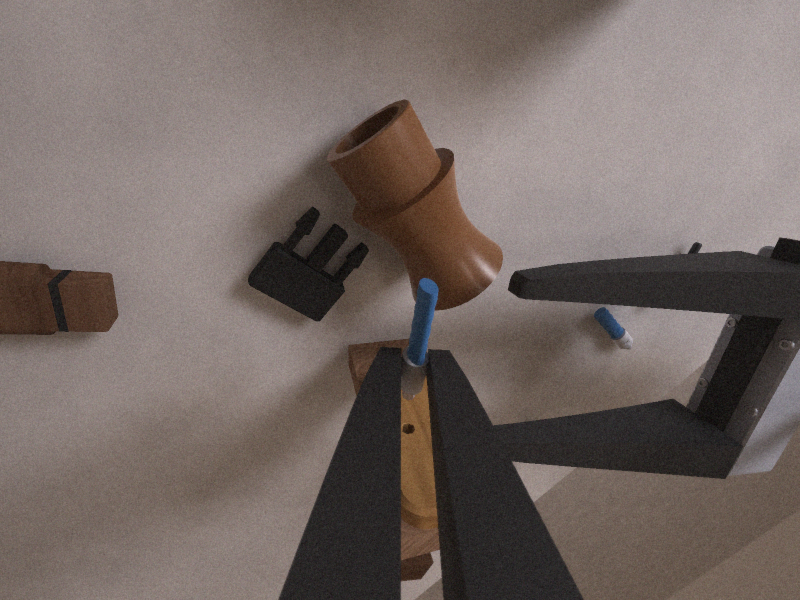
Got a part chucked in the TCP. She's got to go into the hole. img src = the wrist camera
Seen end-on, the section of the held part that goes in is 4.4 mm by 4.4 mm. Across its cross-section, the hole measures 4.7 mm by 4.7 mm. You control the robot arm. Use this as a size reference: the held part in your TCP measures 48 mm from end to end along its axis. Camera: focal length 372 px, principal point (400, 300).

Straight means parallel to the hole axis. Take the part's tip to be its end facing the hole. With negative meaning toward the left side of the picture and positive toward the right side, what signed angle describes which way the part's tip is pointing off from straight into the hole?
-3°
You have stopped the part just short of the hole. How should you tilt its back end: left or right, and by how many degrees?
Left, 3°
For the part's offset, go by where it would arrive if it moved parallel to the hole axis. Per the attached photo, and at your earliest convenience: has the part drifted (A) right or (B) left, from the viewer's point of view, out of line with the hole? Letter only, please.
B
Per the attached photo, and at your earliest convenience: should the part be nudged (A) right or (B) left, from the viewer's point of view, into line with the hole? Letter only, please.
A
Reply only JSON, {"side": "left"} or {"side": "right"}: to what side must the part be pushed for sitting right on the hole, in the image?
{"side": "right"}
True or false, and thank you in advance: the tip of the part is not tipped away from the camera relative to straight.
False
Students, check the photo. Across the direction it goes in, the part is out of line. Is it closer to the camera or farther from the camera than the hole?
Farther
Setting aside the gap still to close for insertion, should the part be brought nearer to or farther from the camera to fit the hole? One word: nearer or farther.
nearer
